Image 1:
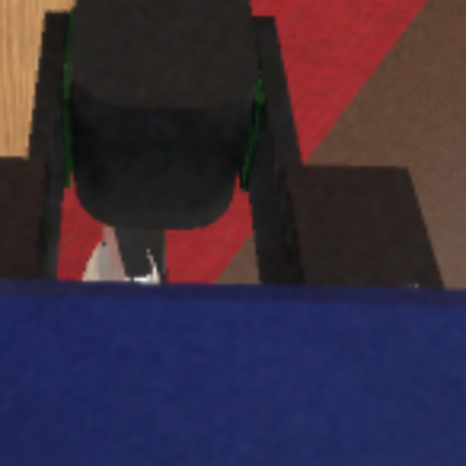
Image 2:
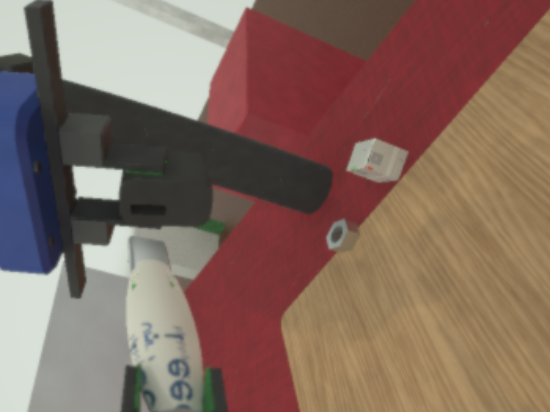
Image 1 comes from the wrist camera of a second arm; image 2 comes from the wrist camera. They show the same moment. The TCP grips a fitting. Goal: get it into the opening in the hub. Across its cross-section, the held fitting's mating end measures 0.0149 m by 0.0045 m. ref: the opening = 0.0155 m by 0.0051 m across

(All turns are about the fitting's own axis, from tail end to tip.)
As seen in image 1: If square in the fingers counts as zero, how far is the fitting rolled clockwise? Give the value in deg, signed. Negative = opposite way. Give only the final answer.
-16
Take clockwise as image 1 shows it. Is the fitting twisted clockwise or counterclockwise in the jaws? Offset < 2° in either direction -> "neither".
counterclockwise
